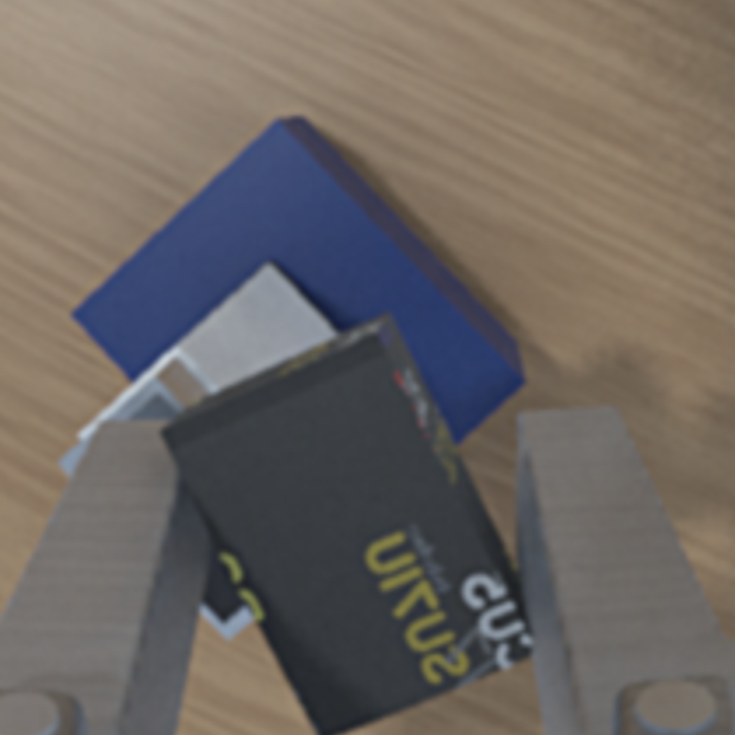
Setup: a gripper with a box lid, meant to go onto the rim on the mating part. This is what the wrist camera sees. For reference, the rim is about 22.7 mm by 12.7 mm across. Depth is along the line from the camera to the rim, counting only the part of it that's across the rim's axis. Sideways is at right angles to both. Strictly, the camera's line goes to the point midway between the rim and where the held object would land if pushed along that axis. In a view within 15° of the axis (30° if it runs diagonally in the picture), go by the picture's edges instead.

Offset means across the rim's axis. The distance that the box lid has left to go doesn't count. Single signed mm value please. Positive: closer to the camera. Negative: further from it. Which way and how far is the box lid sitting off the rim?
7.9

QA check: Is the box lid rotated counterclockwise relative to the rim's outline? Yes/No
No

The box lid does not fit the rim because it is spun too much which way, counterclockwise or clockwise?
clockwise

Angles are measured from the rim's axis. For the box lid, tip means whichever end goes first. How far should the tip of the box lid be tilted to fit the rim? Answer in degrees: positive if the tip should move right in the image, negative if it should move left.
-2°

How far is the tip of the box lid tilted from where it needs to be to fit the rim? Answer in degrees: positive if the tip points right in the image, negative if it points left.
+2°

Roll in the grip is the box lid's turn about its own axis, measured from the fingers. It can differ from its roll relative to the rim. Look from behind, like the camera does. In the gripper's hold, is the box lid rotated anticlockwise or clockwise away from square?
It's rotated anticlockwise by 24 degrees.

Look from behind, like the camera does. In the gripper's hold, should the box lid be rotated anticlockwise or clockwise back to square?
It should be rotated clockwise by 24 degrees.

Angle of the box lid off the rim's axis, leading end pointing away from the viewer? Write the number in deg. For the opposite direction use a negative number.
2

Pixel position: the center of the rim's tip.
[191, 510]

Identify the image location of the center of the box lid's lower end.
[363, 503]

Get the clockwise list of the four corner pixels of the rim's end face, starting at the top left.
[57, 462], [153, 374], [328, 556], [228, 639]

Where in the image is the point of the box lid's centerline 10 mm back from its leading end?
[352, 532]

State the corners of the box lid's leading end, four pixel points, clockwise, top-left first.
[194, 400], [389, 310], [533, 600], [338, 683]

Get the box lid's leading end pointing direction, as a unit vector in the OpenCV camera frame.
[0.10, 0.10, 0.99]

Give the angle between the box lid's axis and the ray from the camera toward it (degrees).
15 degrees

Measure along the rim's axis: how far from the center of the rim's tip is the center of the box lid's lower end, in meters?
0.0020 m

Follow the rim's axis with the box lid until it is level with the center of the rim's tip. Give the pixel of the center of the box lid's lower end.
[365, 497]
